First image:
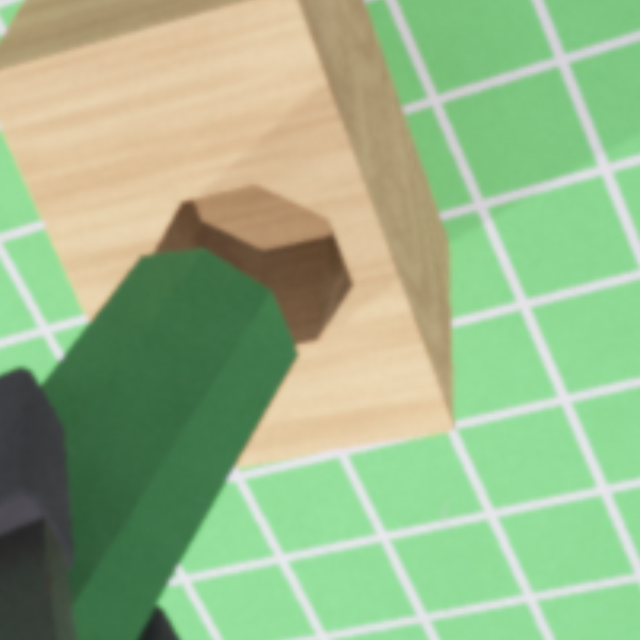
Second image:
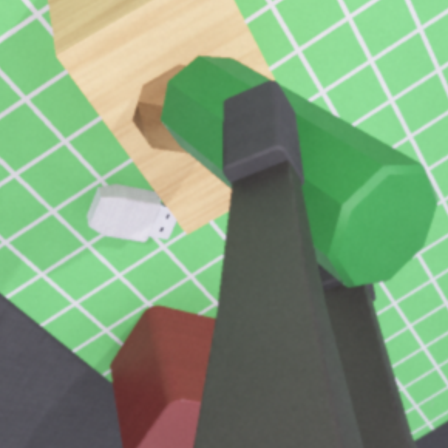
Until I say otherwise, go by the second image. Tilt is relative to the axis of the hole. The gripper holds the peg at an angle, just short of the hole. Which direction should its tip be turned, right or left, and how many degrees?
Right, 17 degrees
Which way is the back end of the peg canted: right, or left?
It's canted right.
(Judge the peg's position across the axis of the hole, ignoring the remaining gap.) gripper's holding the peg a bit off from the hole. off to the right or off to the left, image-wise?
to the right
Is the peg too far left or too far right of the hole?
right
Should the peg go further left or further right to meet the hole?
left
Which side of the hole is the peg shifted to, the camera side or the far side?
The camera side, 3.7 mm.
